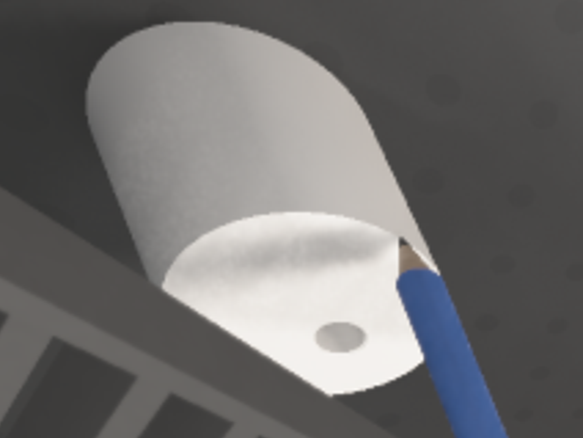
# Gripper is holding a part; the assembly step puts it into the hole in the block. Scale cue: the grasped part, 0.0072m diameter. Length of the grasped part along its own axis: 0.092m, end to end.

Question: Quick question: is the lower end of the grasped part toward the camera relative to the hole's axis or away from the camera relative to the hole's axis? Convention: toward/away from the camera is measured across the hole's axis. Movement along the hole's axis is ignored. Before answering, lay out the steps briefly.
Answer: Leading end at (401, 238), hole at (340, 339)
Gap along the axis ≈ 0.2 mm
Pushed straight in, it lands at (401, 237)
Its miss has a component of 90.4 px toward the camera
Scale that way ≈ 4.71 px/mm
Offset = 90.4 / 4.71 = 19.2 mm
=> Toward
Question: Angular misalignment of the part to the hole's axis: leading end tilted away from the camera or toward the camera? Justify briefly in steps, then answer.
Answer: If it were straight, the part would be seen about 45° from end-on
It's seen about 48° from end-on
Its rear end leans 48 - 45 = 3° away from the camera, so its leading end points toward the camera
=> Toward
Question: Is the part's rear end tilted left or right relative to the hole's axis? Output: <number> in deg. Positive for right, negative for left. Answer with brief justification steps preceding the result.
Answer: Leading end at (401, 238)
30 mm back along its center line: (464, 396)
If it were straight, that would be at (471, 389)
The difference has a component of 8.3 px left
At about 6.74 px/mm, that's 8.3 / 6.74 = 1.2 mm
Its rear end leans asin(1.2 / 30) = 2° that way, so its leading end points right
=> -2
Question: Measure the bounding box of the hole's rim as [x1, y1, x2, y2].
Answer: [315, 323, 365, 354]
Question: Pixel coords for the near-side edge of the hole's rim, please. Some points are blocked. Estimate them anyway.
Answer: (332, 324)
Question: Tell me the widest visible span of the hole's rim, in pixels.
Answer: 50
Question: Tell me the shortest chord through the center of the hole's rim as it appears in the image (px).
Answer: 31
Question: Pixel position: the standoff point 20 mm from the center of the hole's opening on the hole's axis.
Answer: (381, 431)
